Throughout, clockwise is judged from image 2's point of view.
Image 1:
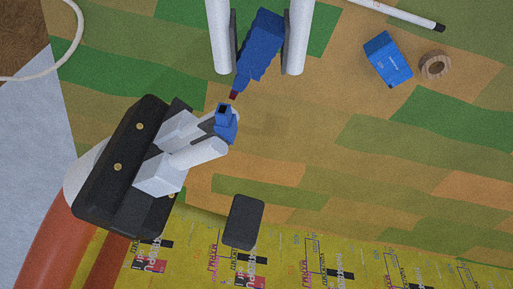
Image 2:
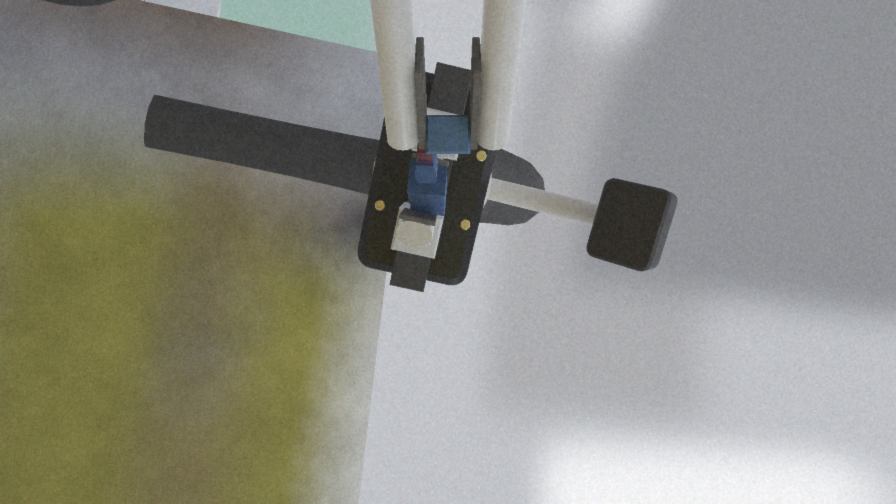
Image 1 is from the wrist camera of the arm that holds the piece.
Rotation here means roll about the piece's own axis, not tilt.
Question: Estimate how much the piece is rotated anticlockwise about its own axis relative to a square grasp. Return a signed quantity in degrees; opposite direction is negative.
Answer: 10
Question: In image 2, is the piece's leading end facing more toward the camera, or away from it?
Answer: Toward
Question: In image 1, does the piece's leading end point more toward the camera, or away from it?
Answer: Away
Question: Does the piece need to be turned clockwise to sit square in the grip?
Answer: Yes
